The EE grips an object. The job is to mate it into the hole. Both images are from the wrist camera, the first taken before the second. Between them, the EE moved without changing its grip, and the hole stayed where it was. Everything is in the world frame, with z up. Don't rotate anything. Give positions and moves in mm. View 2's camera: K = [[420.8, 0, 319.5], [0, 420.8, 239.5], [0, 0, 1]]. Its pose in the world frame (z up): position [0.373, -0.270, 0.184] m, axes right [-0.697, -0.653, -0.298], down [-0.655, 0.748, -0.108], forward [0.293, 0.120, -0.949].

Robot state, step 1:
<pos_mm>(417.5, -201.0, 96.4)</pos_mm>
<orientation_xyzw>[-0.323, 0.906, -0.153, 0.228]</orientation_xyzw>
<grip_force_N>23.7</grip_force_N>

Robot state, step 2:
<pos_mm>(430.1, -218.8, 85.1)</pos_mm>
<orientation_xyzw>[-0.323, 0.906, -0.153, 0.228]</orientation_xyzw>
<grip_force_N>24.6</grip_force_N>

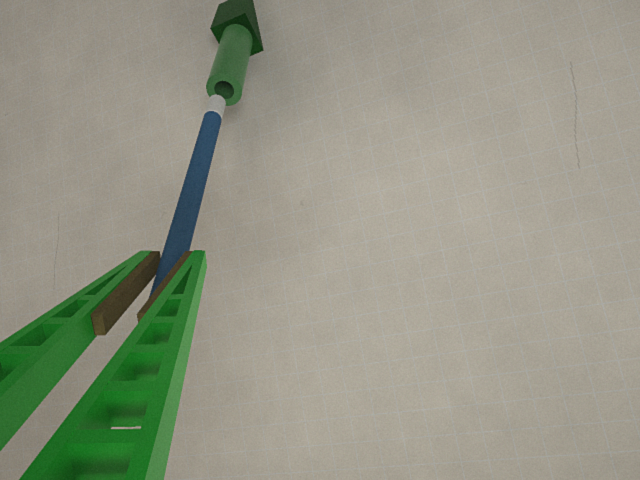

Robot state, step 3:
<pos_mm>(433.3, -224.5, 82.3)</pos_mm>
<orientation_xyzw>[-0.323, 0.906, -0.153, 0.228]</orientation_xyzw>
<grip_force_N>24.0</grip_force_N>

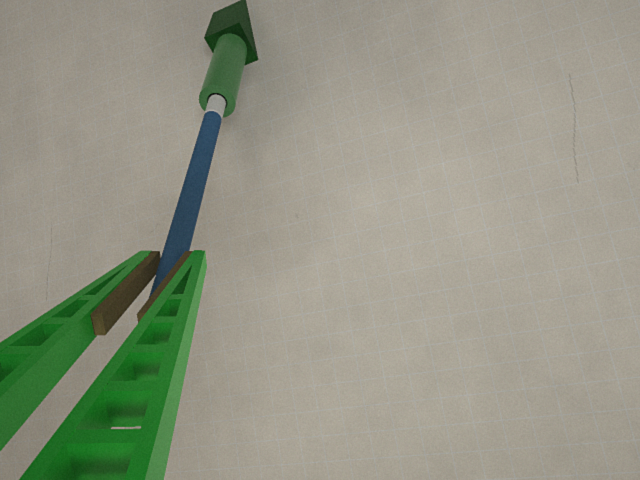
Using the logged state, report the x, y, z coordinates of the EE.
(433.3, -224.5, 82.3)
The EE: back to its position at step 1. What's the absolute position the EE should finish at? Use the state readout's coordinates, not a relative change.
(417.5, -201.0, 96.4)
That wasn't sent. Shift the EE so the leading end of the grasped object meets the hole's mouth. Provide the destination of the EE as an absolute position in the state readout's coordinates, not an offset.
(433.5, -224.1, 81.9)
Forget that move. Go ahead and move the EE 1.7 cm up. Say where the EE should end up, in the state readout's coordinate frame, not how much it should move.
(433.3, -224.5, 99.3)
